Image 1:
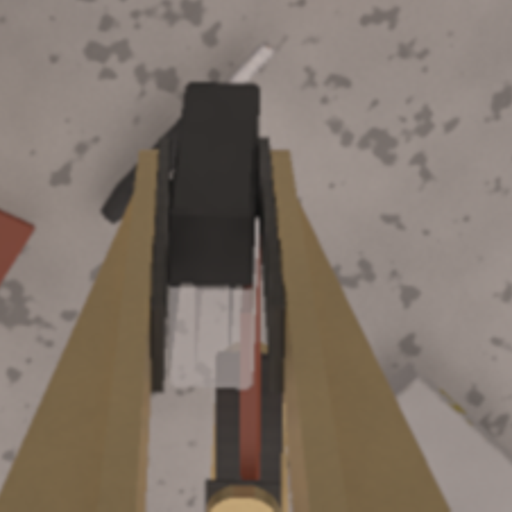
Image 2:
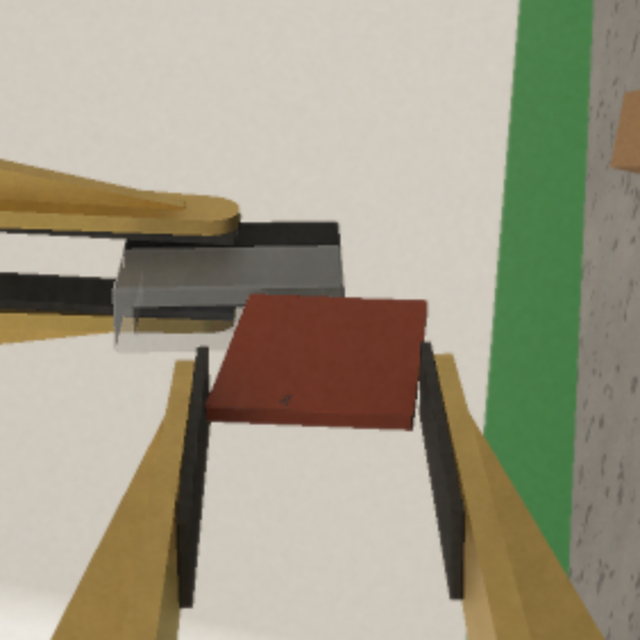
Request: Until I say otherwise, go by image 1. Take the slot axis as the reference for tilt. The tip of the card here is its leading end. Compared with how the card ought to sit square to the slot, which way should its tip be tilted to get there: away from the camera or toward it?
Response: Toward it
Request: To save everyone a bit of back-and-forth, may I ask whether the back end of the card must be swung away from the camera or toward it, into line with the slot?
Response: Away
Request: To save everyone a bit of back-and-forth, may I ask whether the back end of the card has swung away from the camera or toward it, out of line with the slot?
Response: Toward
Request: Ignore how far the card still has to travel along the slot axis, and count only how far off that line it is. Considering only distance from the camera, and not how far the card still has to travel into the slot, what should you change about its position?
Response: Move it closer to the camera
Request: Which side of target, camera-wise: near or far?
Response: Far.
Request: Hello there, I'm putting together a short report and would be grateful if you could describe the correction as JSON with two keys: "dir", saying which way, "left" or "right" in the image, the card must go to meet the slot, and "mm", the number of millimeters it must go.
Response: {"dir": "left", "mm": 4.5}
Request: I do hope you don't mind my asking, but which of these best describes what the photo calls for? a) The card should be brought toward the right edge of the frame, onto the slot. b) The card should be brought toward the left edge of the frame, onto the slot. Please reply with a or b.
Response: b
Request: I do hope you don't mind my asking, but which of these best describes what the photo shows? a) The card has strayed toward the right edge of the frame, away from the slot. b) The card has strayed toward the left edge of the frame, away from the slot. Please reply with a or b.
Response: a
